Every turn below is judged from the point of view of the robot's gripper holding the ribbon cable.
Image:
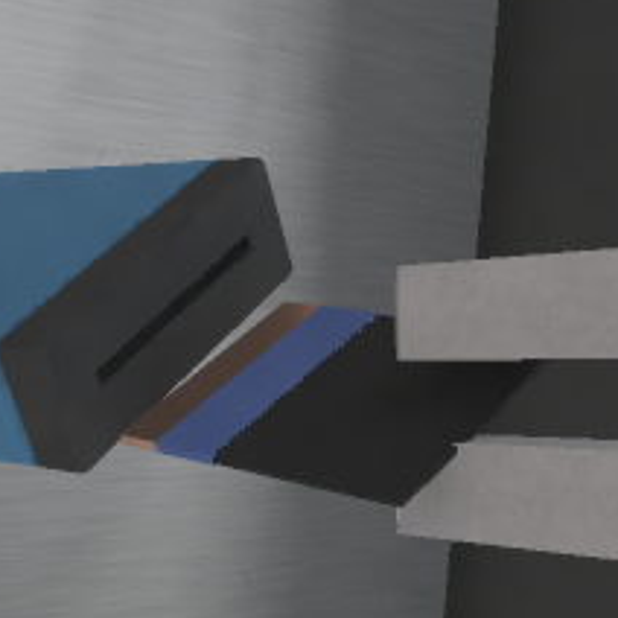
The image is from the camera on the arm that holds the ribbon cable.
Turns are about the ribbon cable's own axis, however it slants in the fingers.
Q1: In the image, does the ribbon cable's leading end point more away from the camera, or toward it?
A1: away
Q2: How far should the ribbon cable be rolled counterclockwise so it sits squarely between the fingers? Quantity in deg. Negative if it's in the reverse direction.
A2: -29
